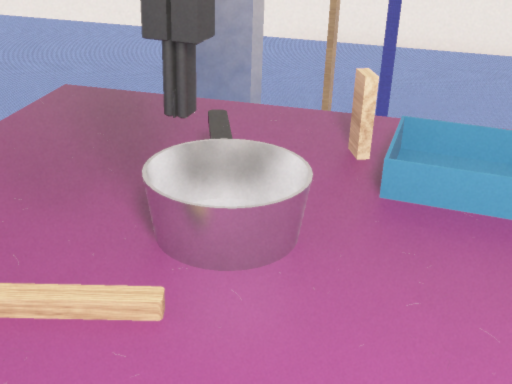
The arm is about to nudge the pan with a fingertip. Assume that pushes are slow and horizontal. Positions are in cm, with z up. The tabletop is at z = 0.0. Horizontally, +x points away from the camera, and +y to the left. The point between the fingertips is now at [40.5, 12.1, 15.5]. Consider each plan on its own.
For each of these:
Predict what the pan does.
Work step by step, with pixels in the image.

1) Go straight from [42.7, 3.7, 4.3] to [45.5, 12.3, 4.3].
Center of mass: [227, 206]
Path: [287, 238] to [185, 219]
Looking along the push, its line passes 6.8 cm left of the center of mass.
Pushing on the left turns it clockwise.
Answer: It slides, and turns clockwise by about 35° (seen from above).

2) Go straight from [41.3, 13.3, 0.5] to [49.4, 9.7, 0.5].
Center of mass: [227, 206]
Path: [170, 282] to [219, 235]
Looking along the push, its line passes 0.3 cm right of the center of mass.
That leaves almost no lever to turn it.
Answer: It slides along with almost no turn.
